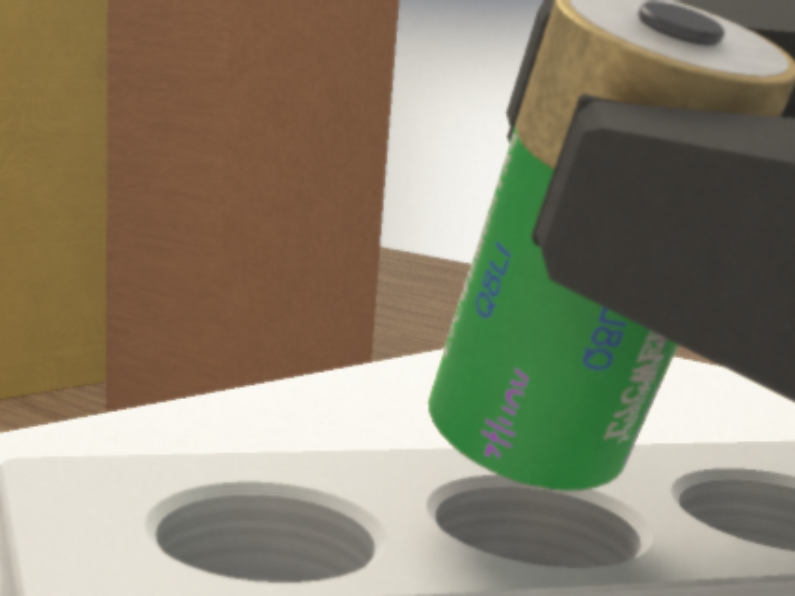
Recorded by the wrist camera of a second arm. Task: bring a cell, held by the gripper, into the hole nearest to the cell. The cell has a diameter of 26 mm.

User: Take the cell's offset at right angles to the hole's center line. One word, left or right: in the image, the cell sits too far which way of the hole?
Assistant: left
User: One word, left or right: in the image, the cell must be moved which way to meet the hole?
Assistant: right
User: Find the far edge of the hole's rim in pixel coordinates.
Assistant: (544, 481)
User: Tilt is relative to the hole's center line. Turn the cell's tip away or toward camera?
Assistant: toward
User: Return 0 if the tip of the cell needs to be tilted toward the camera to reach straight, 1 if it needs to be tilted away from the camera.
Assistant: 0
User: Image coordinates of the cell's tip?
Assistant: (526, 430)
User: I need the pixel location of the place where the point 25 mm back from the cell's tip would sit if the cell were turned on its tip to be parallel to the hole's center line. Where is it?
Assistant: (558, 229)
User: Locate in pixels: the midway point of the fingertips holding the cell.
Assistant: (539, 121)
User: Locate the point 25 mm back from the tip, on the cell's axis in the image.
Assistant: (595, 249)
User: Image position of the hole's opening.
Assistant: (539, 517)
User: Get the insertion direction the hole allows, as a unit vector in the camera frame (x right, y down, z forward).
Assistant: [-0.09, 0.90, 0.43]
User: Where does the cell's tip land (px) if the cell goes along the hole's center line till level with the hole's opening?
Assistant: (512, 515)
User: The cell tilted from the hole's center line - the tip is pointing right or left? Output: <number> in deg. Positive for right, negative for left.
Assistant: -10
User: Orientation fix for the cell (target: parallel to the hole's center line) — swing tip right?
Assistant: Yes
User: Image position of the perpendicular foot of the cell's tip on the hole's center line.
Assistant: (553, 432)
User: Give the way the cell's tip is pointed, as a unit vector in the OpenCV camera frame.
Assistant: [-0.23, 0.76, 0.60]
